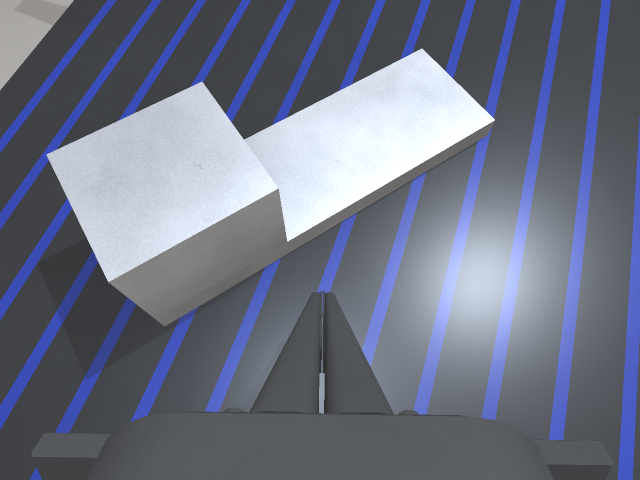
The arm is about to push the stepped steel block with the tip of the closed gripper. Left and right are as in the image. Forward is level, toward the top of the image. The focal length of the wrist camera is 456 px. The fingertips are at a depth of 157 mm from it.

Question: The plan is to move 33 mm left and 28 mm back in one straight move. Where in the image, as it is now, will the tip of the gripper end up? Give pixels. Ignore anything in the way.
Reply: [220, 387]

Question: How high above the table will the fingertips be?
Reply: 25 mm

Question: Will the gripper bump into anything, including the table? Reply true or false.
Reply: false
